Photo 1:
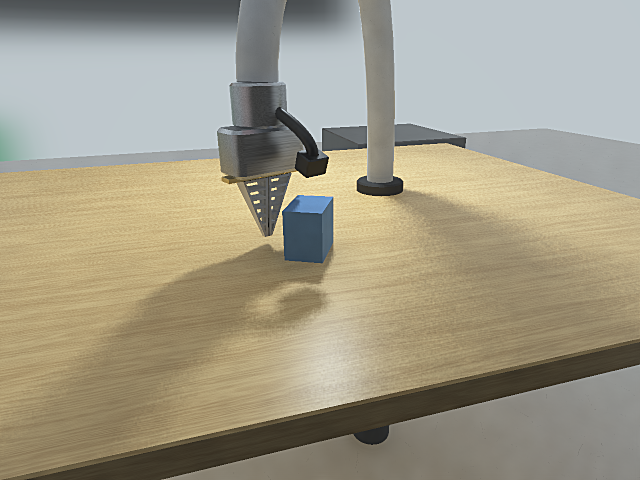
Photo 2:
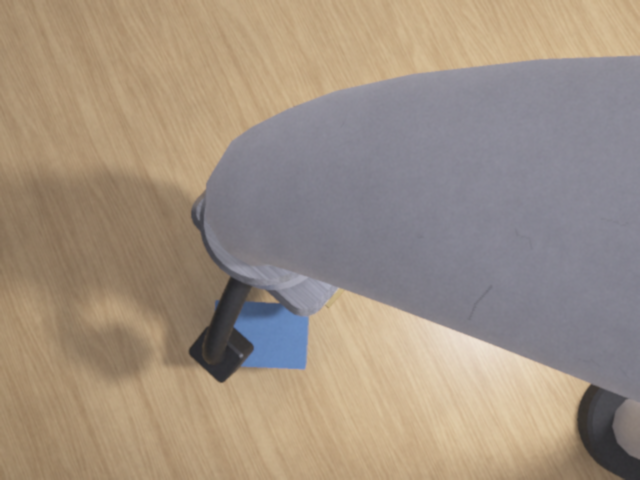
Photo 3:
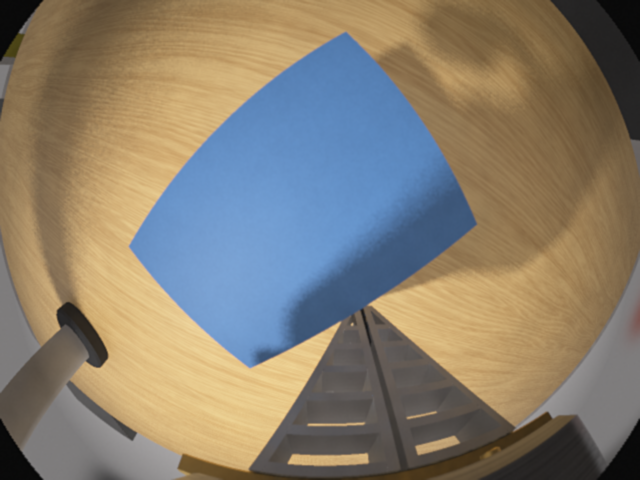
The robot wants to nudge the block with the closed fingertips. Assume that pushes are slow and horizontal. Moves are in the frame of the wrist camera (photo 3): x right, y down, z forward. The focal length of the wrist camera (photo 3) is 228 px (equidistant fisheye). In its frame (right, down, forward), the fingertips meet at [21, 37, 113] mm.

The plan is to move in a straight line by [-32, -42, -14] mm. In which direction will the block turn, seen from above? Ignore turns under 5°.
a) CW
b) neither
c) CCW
a
